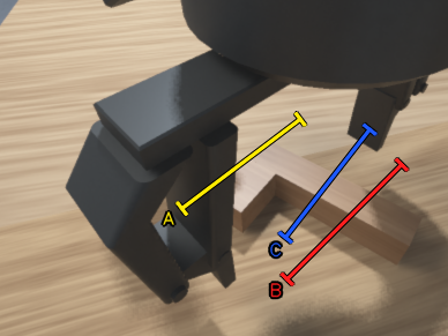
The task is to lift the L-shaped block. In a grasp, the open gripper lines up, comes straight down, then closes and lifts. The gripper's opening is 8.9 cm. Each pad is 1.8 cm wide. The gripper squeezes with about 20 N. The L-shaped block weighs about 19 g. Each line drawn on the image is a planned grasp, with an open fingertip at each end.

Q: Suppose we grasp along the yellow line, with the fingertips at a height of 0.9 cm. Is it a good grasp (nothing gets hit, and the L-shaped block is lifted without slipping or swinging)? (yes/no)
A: no
